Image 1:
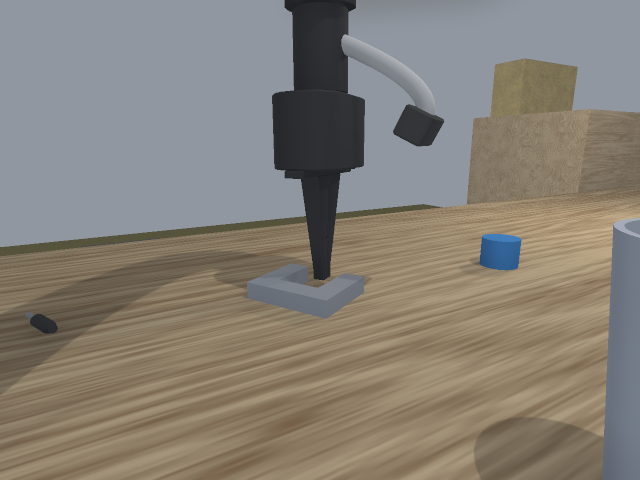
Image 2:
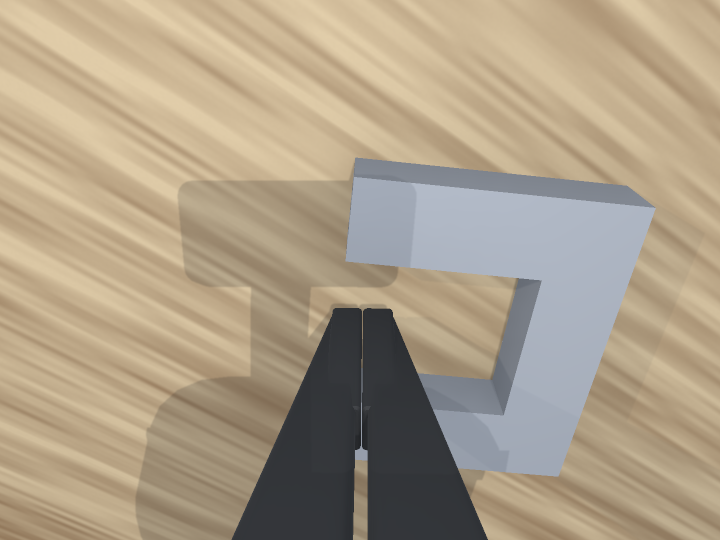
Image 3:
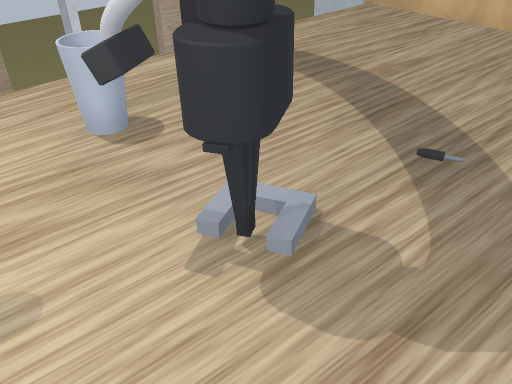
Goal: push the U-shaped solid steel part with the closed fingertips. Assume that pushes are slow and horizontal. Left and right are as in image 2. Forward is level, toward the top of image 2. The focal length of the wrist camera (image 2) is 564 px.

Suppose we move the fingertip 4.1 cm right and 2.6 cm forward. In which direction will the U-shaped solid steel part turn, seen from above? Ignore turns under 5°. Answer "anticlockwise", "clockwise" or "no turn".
clockwise
